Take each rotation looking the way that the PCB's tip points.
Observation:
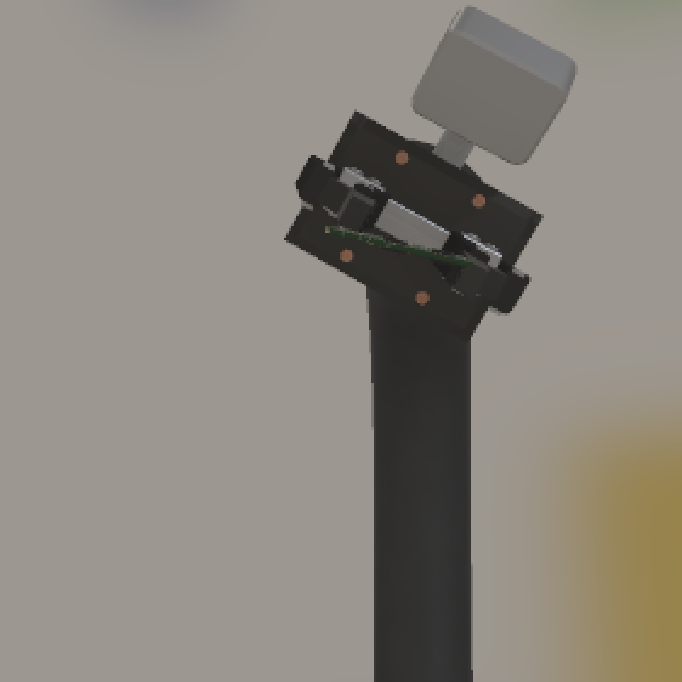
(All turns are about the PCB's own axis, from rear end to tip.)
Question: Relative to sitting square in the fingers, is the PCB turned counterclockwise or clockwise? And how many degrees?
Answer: 16 degrees clockwise
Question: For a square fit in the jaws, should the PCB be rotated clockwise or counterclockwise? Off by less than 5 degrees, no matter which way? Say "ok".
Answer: Counterclockwise
